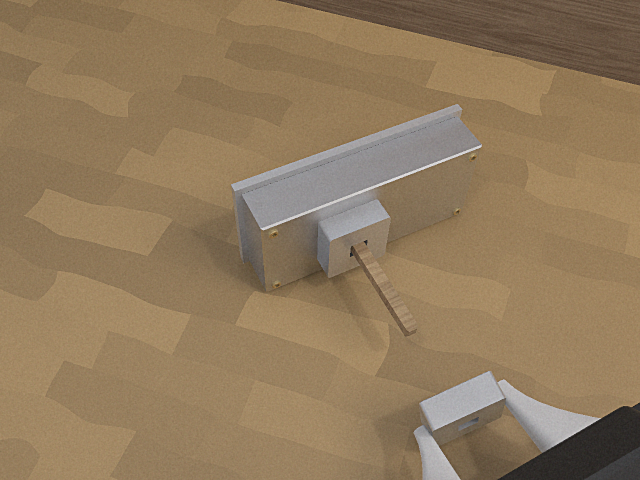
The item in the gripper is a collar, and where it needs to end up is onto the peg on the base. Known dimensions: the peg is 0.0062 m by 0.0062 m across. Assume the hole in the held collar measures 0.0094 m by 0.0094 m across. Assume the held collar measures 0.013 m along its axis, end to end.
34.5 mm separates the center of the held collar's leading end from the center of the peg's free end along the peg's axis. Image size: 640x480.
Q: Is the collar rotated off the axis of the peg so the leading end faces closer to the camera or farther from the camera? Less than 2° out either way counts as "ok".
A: ok
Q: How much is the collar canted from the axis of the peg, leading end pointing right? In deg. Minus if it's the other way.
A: +5
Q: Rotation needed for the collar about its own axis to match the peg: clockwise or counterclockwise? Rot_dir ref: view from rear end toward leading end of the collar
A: clockwise
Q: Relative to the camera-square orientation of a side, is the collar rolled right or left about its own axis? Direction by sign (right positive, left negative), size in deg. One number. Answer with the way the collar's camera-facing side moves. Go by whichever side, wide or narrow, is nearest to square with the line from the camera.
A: +8
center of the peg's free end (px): (412, 332)
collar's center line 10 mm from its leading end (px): (465, 418)
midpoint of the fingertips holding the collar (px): (459, 407)
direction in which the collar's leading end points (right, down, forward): [-0.37, -0.78, 0.50]
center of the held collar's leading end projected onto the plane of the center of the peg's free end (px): (413, 333)
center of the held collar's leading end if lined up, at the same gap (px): (453, 396)
